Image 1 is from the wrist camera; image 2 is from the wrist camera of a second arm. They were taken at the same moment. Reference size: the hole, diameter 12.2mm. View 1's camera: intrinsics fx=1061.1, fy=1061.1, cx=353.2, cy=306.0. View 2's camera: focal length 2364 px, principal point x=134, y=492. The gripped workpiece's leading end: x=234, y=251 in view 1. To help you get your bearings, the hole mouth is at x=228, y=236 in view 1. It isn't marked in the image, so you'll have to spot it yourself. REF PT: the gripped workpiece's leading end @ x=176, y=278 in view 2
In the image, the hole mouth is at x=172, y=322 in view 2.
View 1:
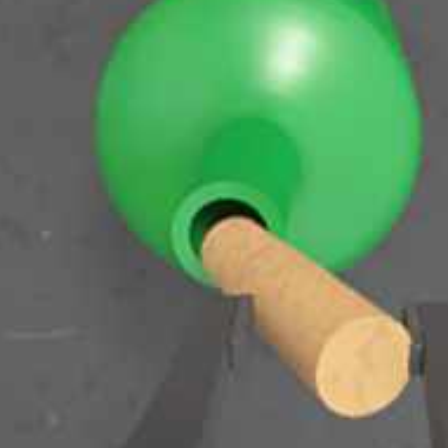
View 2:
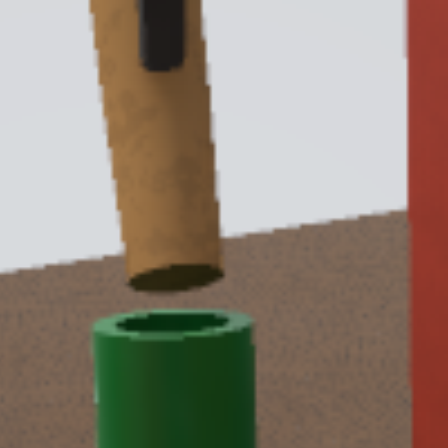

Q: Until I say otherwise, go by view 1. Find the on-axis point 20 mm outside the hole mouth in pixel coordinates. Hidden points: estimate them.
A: x=214, y=285
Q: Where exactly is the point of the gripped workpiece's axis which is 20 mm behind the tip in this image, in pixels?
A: x=287, y=298
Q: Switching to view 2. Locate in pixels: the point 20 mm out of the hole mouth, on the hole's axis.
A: x=165, y=132
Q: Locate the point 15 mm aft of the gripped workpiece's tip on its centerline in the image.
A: x=161, y=144
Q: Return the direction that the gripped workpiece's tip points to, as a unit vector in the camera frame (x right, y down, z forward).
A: [0.10, 0.98, -0.20]
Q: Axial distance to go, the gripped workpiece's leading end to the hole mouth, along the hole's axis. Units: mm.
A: 4.5 mm
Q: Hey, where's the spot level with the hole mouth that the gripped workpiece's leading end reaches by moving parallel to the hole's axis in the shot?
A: x=177, y=320
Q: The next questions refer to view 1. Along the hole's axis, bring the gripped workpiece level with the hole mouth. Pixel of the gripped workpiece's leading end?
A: x=237, y=241
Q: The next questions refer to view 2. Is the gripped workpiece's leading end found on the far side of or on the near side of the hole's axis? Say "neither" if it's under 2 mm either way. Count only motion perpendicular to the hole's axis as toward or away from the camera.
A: neither
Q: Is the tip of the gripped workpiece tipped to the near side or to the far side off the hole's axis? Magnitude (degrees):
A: 26 deg to the near side
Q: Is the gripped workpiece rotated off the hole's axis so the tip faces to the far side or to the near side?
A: near side
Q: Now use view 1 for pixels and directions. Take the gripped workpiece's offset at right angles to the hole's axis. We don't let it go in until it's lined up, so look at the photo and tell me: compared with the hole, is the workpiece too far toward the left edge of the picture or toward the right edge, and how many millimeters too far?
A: Toward the right edge, 1.4 mm
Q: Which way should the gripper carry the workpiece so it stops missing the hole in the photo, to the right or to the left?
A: It should carry it to the left.
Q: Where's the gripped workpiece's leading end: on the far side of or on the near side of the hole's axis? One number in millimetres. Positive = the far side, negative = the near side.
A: 0.4
